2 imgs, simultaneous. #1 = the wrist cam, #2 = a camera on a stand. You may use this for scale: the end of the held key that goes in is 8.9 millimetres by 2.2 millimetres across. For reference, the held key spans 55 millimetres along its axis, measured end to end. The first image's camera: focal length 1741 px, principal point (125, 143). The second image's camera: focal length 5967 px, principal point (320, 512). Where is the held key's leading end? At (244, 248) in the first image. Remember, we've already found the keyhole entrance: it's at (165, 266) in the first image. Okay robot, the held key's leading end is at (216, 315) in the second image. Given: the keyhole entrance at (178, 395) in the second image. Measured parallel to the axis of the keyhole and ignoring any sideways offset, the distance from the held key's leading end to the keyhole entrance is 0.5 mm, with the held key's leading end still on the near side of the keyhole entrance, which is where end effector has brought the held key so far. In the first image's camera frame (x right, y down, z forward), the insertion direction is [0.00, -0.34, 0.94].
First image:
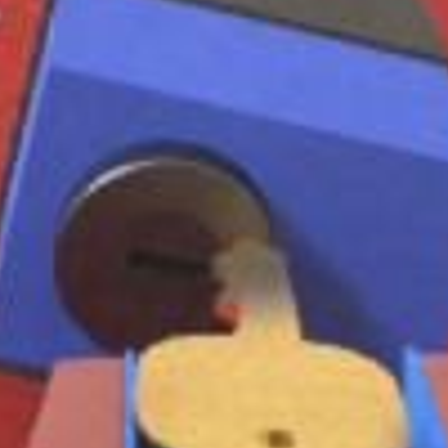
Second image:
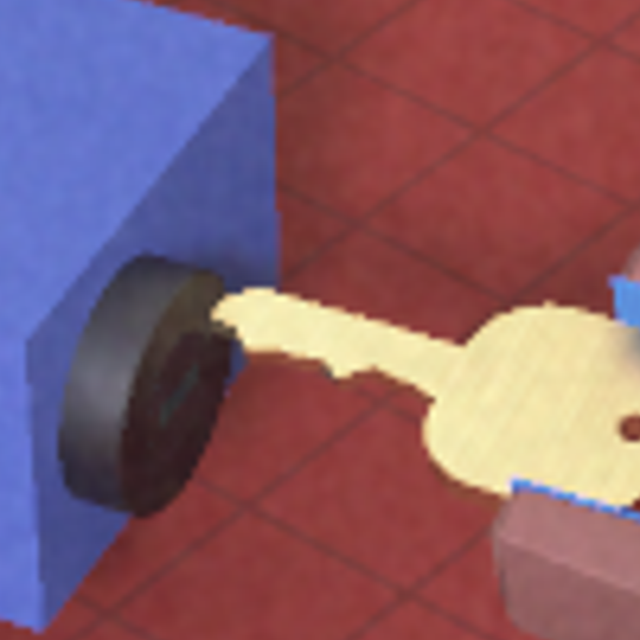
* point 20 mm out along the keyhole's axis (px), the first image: (169, 338)
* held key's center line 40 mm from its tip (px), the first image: (267, 405)
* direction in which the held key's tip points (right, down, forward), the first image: [0.01, -0.34, 0.94]
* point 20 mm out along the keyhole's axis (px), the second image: (344, 444)
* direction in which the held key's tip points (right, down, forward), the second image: [-0.90, -0.27, 0.34]
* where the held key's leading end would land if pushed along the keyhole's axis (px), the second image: (212, 314)
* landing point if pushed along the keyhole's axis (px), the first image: (244, 247)

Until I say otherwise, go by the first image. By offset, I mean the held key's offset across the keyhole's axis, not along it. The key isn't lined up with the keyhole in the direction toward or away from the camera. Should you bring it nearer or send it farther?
Farther

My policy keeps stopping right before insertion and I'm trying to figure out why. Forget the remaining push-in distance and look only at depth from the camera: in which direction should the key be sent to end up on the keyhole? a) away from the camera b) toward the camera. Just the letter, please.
a

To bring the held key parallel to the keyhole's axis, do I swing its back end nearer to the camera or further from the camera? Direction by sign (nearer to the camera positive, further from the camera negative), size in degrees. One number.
0

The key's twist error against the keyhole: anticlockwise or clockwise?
The twist error is anticlockwise.

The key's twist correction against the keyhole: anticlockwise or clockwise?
The twist correction is clockwise.

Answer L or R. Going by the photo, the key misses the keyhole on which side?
R

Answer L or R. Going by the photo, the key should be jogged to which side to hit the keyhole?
L

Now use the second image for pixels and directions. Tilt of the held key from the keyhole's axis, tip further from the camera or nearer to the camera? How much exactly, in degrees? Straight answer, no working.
0°
